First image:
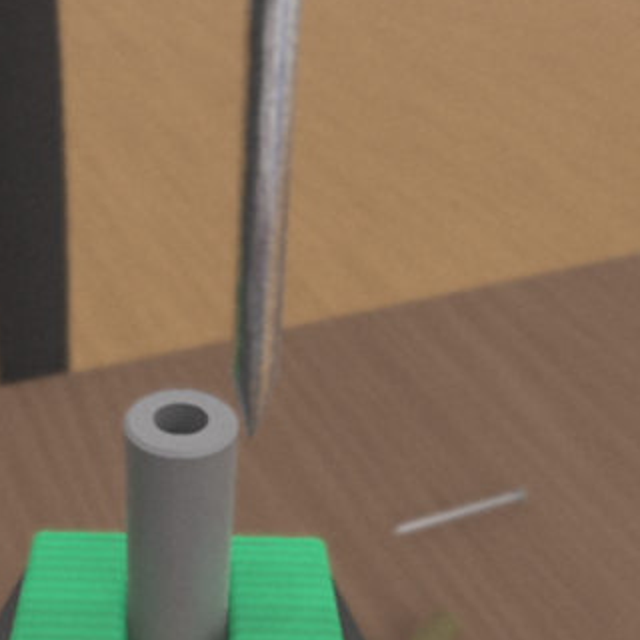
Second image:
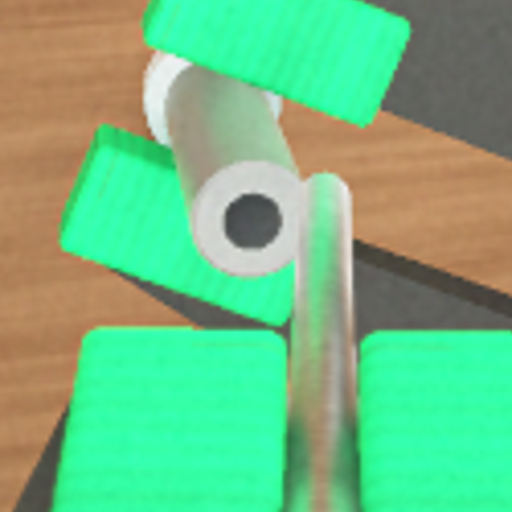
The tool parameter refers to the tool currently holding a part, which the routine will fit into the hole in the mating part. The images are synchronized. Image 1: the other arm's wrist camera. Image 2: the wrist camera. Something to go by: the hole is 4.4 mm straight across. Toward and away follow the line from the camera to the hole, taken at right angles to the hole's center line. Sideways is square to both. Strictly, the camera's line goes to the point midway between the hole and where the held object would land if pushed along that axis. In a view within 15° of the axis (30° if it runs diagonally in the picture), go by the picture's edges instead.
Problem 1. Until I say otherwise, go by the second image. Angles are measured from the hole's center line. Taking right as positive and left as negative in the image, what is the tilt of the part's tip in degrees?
7°
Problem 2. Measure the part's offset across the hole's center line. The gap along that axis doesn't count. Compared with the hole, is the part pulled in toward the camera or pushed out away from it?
Pulled in
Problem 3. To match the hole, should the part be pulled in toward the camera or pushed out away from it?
Pushed out
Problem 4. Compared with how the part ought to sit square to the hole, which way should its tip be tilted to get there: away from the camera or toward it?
Toward it
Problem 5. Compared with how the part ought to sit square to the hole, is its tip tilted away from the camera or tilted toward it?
Away from the camera
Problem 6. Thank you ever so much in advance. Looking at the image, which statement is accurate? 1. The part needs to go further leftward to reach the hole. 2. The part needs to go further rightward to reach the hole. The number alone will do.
1
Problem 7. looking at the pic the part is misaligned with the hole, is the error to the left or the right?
to the right
